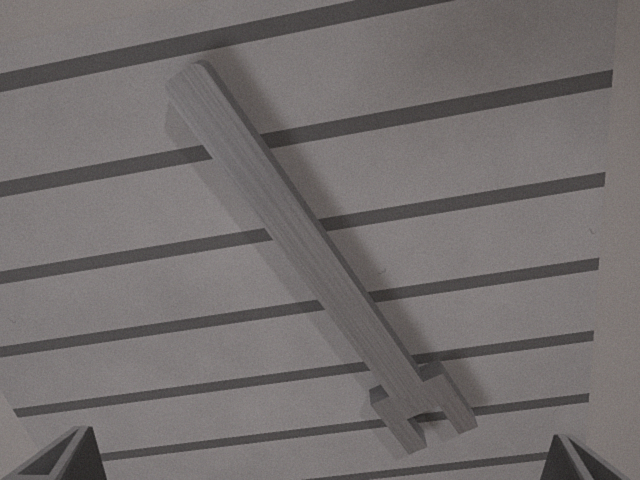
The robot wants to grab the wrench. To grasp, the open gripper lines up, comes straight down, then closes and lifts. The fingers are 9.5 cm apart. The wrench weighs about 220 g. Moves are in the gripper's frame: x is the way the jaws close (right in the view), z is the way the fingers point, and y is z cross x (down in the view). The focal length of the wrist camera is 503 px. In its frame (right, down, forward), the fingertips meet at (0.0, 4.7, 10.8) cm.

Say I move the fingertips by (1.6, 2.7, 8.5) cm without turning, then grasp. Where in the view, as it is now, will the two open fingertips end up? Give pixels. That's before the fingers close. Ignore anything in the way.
(243, 320) and (488, 324)

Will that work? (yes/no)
yes
